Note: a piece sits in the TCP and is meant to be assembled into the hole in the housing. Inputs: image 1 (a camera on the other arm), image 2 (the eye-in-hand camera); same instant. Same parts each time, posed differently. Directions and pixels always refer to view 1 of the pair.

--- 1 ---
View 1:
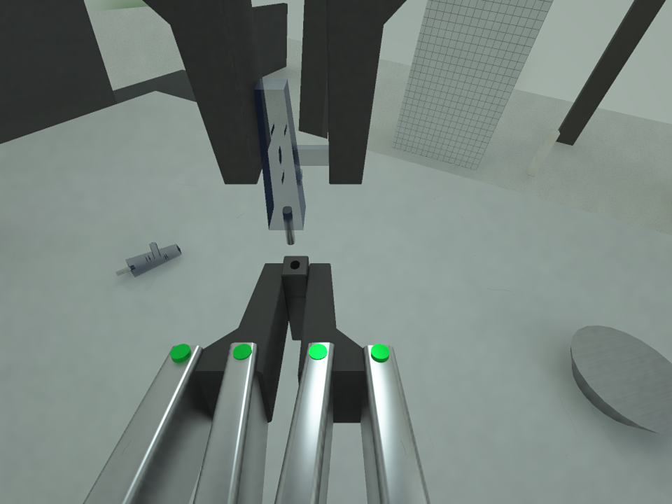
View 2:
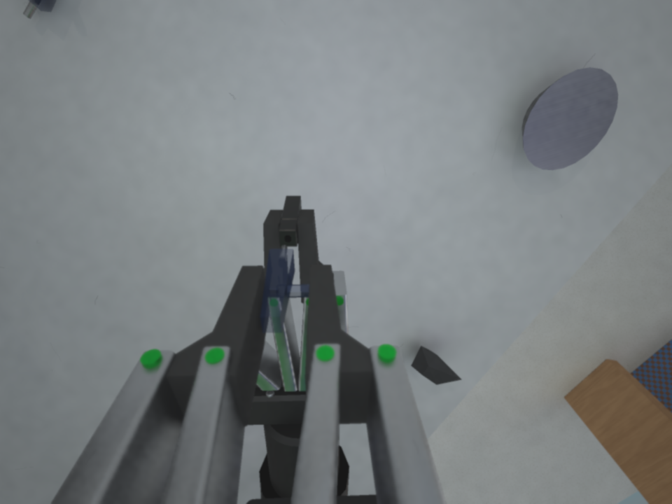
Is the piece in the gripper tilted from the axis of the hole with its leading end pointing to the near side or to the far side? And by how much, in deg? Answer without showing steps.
0 deg
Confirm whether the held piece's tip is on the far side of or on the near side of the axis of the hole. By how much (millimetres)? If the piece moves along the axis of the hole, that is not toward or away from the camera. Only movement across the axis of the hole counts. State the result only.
1 mm to the far side
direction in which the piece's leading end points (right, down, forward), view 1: [0.00, 0.73, 0.69]
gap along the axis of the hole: 9 mm

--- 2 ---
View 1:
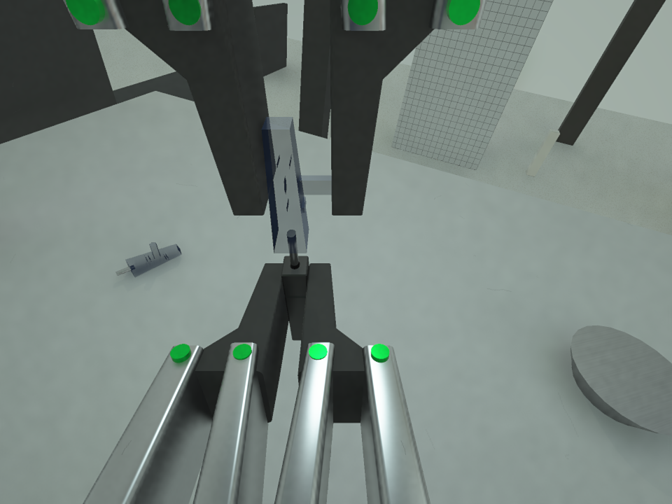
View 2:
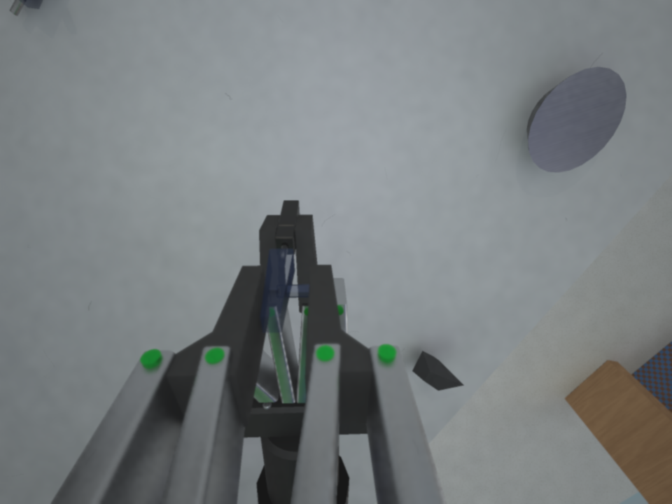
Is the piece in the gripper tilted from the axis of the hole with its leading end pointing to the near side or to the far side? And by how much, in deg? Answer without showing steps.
0 deg
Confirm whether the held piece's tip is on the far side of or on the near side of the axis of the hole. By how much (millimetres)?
0 mm
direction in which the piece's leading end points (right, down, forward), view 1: [0.00, 0.73, 0.69]
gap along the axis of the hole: 1 mm
